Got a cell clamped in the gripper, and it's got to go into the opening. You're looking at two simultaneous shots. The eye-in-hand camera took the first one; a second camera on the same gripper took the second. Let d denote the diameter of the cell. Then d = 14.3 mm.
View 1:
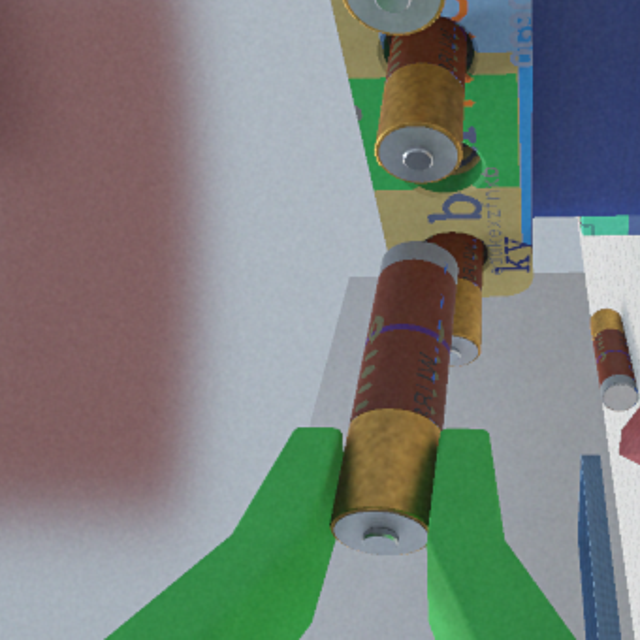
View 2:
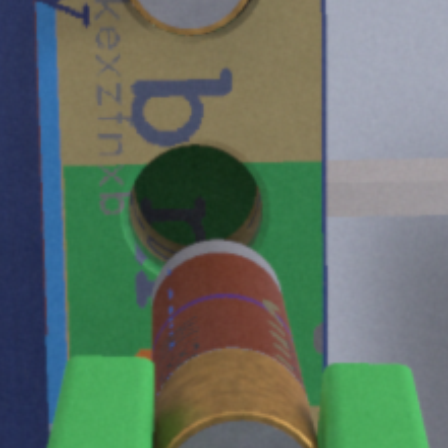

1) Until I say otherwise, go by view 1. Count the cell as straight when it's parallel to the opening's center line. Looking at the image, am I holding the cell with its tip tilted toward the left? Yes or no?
No

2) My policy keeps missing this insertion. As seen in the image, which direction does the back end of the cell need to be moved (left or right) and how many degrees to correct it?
Right, 2 degrees

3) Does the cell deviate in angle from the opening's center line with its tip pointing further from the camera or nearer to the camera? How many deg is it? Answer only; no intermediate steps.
Further, 6°

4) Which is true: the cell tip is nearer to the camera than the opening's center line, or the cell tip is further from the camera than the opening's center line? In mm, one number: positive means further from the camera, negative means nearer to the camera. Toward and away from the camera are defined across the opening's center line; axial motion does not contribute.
-5
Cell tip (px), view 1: (419, 266)
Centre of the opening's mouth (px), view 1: (442, 169)
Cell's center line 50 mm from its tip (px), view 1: (381, 534)
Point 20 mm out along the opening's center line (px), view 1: (437, 241)
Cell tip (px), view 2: (216, 301)
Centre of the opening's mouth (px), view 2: (195, 212)
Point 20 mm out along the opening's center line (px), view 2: (194, 239)
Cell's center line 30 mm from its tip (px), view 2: (228, 403)
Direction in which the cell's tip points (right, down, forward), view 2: [-0.02, -0.29, 0.96]
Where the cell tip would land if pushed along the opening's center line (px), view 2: (214, 252)
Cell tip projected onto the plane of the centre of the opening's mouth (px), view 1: (429, 152)
